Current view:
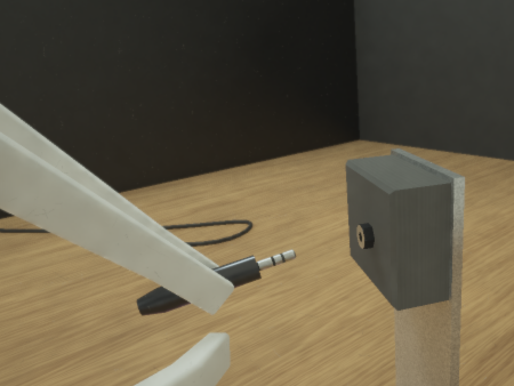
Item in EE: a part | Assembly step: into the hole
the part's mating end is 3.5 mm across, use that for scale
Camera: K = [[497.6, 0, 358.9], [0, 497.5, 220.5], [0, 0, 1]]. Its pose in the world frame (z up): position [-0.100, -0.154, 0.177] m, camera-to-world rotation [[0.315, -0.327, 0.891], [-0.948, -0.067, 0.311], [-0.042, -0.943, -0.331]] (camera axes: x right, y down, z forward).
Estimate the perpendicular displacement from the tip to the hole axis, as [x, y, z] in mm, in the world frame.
[2.3, 1.7, 1.3]
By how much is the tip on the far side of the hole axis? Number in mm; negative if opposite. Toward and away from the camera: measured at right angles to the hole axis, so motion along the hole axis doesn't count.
-2.2
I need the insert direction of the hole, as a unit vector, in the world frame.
[0.60, -0.80, 0.00]
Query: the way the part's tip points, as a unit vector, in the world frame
[0.63, -0.76, 0.17]
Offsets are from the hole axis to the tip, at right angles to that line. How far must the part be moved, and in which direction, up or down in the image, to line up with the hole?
2.3 mm up
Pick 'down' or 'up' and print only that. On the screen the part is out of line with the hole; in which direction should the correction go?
up
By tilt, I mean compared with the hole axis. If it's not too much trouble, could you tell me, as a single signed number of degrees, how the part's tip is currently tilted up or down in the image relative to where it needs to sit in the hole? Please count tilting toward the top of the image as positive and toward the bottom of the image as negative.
+10°
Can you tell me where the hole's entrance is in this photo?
[360, 236]
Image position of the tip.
[295, 253]
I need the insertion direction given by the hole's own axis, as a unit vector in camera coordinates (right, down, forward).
[0.95, -0.14, 0.29]
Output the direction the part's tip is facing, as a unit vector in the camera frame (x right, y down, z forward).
[0.91, -0.31, 0.27]
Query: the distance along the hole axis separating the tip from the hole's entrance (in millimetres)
25.9
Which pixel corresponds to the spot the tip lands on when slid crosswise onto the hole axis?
[293, 247]
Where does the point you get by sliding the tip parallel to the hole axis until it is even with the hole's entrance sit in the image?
[363, 242]
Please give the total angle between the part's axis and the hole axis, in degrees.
10
